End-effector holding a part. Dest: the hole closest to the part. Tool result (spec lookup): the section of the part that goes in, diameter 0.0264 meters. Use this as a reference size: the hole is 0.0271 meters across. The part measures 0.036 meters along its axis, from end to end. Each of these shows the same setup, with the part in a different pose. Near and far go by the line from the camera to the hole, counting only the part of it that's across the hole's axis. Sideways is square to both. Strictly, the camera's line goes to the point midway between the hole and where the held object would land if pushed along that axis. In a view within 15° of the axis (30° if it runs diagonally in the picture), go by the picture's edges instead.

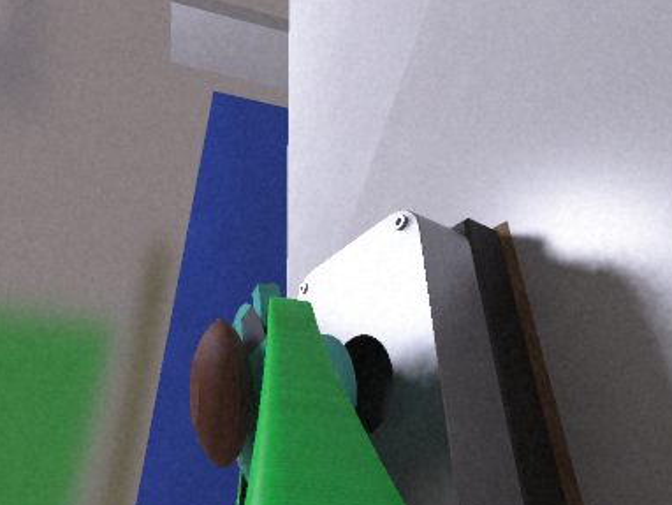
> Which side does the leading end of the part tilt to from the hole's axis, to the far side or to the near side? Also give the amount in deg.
Near side, 8 deg

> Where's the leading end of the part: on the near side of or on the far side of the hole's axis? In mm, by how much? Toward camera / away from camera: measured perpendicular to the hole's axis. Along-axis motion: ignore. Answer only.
Far side, 1.8 mm

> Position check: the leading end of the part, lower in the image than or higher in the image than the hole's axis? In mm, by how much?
Lower, 1.2 mm
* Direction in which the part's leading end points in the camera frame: [0.95, 0.03, 0.32]

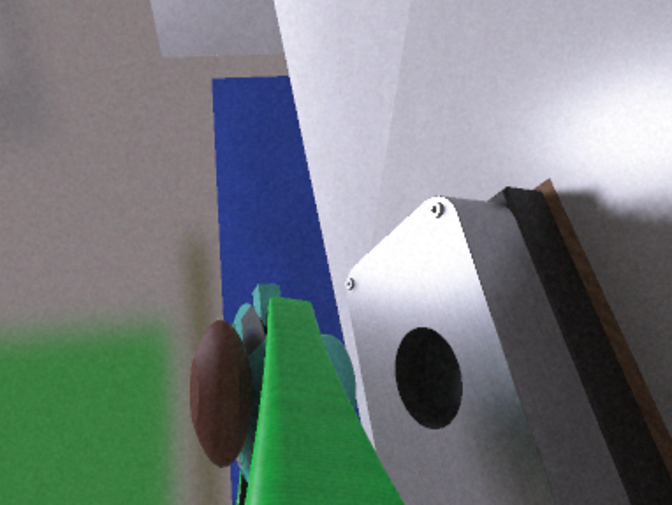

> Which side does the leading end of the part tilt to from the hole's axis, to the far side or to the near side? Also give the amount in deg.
0 deg

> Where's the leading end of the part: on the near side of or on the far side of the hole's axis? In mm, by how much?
Far side, 5.7 mm

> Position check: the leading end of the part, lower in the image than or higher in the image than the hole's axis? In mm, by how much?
Lower, 0.5 mm
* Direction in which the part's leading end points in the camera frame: [0.95, 0.03, 0.32]

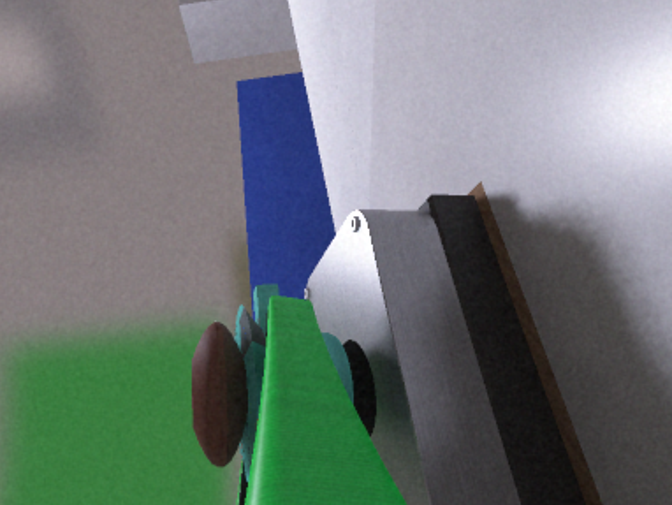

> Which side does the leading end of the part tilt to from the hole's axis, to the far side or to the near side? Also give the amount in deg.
0 deg

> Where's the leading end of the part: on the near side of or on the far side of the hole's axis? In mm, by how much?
Near side, 4.9 mm

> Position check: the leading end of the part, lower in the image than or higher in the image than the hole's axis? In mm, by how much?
Higher, 2.1 mm
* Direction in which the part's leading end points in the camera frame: [0.98, -0.01, 0.21]

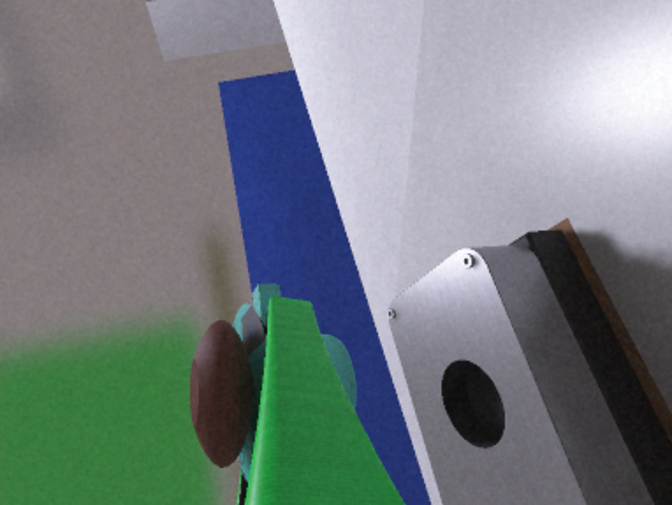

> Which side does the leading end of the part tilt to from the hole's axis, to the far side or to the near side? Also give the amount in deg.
Far side, 5 deg

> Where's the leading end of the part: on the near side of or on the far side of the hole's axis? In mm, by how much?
Near side, 12.3 mm

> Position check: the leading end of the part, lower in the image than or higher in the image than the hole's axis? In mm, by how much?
Higher, 11.5 mm
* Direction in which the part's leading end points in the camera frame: [0.95, 0.03, 0.32]
